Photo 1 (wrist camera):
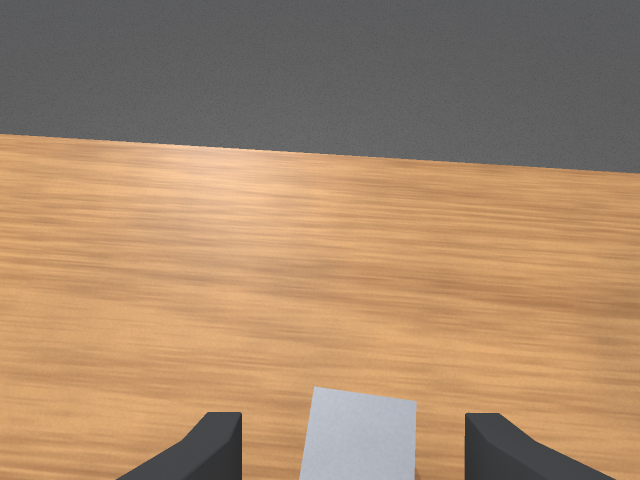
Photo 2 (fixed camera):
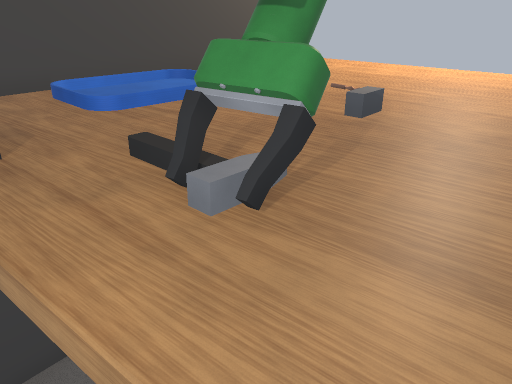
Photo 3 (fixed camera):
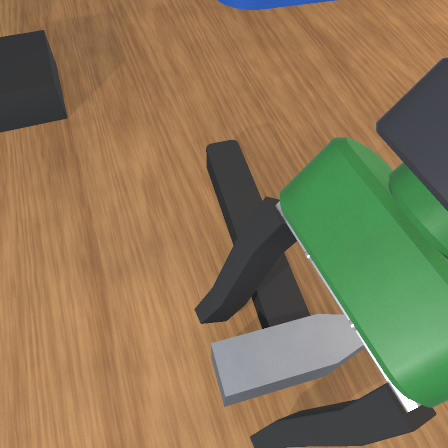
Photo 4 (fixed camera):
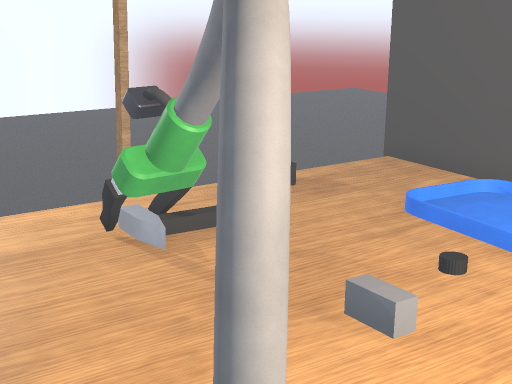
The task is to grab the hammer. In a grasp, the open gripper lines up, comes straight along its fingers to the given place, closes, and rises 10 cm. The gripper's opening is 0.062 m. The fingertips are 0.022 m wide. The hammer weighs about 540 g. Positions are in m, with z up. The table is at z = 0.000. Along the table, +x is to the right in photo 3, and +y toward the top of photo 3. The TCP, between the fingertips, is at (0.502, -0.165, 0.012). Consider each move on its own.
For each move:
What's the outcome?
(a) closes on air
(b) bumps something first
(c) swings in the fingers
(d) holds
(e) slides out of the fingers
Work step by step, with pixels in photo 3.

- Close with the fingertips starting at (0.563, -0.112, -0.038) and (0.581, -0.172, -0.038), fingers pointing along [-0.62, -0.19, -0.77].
Open fingertips: (318, 315) and (357, 404)
Their height above the table: -0.038 m
Way in: a finger hits the table at (447, 369).
Answer: b

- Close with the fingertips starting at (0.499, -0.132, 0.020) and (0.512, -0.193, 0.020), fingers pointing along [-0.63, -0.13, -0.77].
Open fingertips: (232, 309) and (260, 427)
Their height above the table: 0.020 m
Way in: clear.
The fingers overlap it by 0.018 m from their tips.
Width at the pads: 0.028 m
Once gripped, the pads press on it head-on.
Weight: about 540 g
Center of mass: (288, 341)
The pads can hold that.
Answer: d

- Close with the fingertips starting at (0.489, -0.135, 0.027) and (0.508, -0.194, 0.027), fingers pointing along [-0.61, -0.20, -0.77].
Open fingertips: (215, 310) and (253, 428)
Their height above the table: 0.027 m
Way in: clear.
The fingers overlap it by 0.009 m from their tips.
Width at the pads: 0.027 m
Once gripped, the pads press on it head-on.
Weight: about 540 g
Center of mass: (288, 341)
The pads can hold that.
Answer: d

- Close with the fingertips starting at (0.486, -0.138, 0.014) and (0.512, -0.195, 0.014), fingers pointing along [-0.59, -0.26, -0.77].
Open fingertips: (209, 324) and (258, 433)
Their height above the table: 0.014 m
Way in: clear.
The fingers overlap it by 0.027 m from their tips.
Width at the pads: 0.030 m
Once gripped, the pads press on it head-on.
Weight: about 540 g
Center of mass: (288, 341)
The pads can hold that.
Answer: d

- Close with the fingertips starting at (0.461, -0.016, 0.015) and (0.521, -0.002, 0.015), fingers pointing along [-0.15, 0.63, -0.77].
Open fingertips: (178, 162) and (259, 149)
Their height above the table: 0.015 m
Way in: clear.
The fingers overlap it by 0.016 m from their tips.
Width at the pads: 0.025 m
Once gripped, the pads press on it head-on.
Weight: about 540 g
Center of mass: (288, 341)
That's more twist than the pads can resist.
Answer: c

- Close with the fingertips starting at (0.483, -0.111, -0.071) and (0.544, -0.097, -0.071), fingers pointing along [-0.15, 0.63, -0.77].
Open fingertips: (207, 328) and (283, 311)
Their height above the table: -0.071 m
Way in: a finger hits the hammer at (225, 396).
Answer: b
